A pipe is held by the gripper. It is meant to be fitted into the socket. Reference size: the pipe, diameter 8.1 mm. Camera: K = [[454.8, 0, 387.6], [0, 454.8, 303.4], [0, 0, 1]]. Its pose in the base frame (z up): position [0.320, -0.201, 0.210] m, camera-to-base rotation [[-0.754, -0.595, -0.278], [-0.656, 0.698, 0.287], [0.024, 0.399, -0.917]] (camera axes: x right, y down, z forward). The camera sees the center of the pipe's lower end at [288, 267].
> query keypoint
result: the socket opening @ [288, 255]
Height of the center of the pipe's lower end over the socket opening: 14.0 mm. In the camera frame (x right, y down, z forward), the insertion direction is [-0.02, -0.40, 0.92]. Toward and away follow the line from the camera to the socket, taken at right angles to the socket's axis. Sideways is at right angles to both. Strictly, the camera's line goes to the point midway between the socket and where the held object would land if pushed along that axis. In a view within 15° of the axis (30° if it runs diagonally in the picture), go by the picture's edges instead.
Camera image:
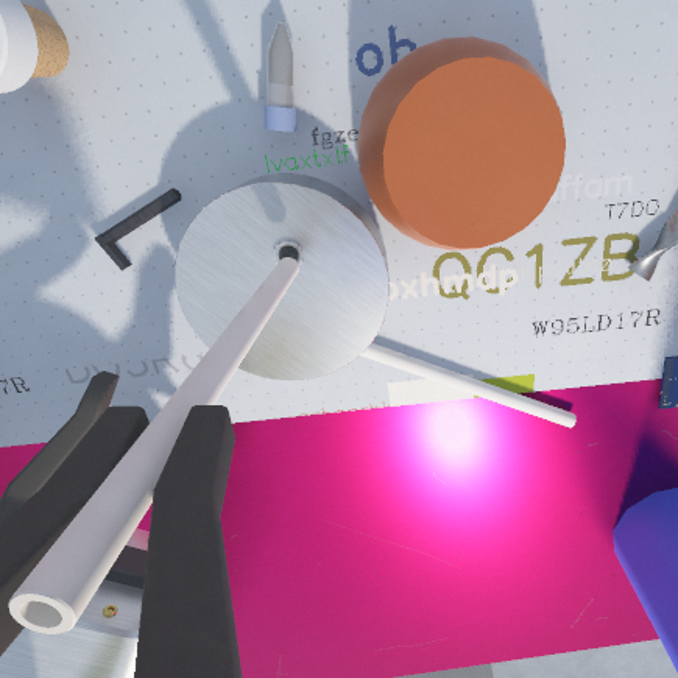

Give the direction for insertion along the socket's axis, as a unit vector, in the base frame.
[0.00, 0.00, -1.00]
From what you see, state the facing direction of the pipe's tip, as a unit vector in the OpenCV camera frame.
[0.03, -0.40, 0.92]
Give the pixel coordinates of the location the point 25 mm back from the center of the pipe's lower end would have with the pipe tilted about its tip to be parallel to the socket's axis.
[275, 291]
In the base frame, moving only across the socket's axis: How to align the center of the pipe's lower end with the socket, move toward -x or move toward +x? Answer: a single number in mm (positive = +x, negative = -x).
2
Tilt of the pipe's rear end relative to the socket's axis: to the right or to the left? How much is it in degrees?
3 degrees left
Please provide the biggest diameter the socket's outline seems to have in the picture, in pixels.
21
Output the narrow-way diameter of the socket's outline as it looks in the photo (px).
19
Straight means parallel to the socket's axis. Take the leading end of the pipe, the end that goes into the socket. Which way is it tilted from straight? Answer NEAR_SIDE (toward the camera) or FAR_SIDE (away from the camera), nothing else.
NEAR_SIDE
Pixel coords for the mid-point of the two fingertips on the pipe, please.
[172, 424]
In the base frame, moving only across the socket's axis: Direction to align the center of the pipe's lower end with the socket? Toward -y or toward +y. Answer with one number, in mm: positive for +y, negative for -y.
2
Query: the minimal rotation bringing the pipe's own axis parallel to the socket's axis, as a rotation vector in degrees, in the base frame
[2, -2, 0]
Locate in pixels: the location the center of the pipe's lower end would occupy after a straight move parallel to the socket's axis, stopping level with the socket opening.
[294, 256]
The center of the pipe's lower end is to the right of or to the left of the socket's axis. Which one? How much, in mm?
2 mm right
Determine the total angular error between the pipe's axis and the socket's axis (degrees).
3
